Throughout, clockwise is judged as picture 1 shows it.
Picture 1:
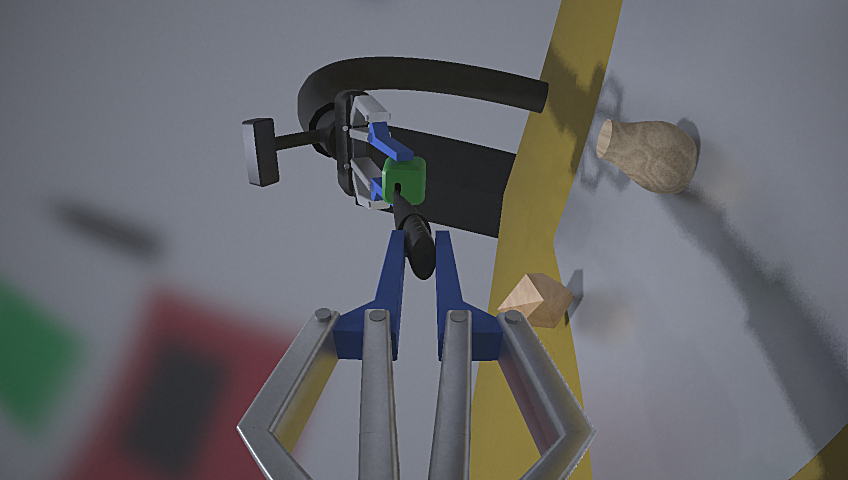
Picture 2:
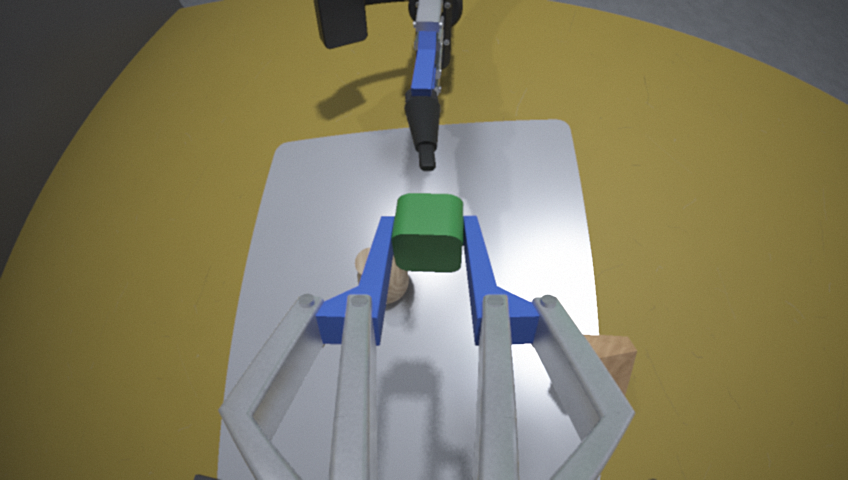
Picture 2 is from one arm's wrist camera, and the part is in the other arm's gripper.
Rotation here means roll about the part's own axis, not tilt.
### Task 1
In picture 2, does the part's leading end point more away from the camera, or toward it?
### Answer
Toward
